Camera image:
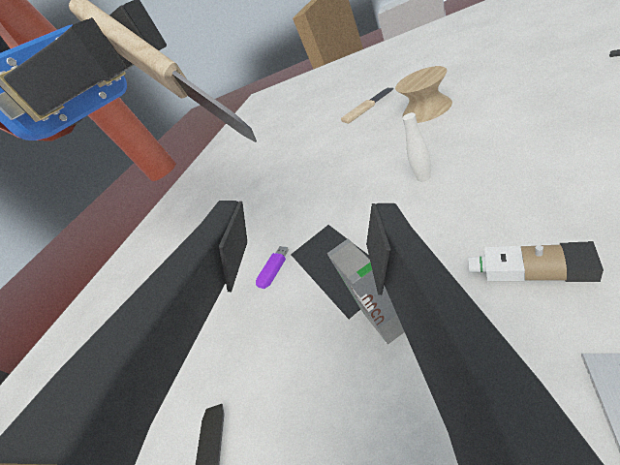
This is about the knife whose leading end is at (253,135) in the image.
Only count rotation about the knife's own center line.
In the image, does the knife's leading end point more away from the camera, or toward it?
toward
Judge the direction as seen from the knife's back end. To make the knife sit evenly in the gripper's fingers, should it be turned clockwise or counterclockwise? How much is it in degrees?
counterclockwise, 24°
